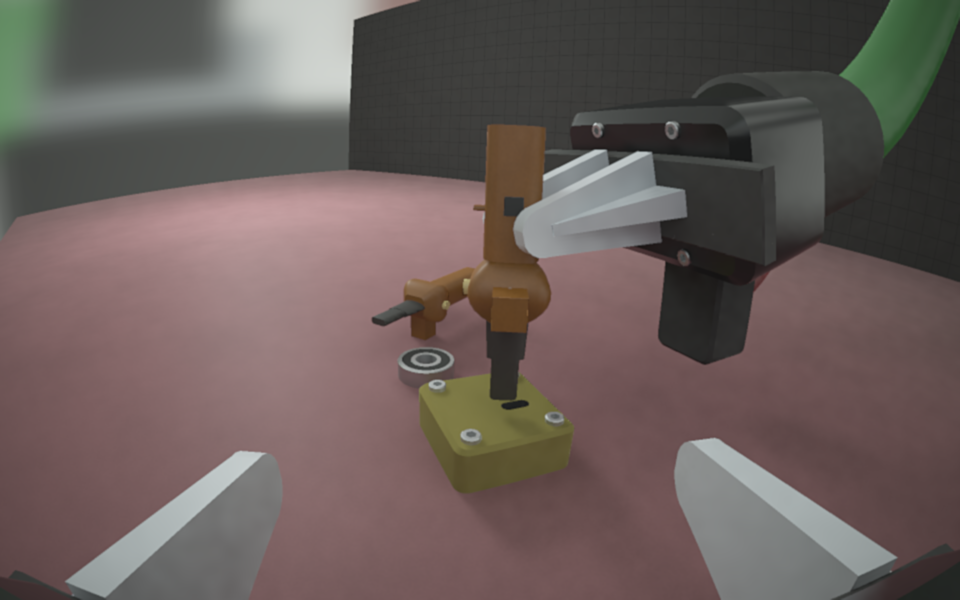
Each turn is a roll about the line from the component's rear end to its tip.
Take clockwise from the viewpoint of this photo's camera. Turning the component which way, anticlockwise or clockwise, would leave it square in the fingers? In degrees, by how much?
anticlockwise, 26°
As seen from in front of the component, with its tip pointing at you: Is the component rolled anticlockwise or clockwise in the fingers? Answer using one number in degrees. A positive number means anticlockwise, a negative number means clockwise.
26
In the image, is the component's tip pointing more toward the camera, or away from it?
away
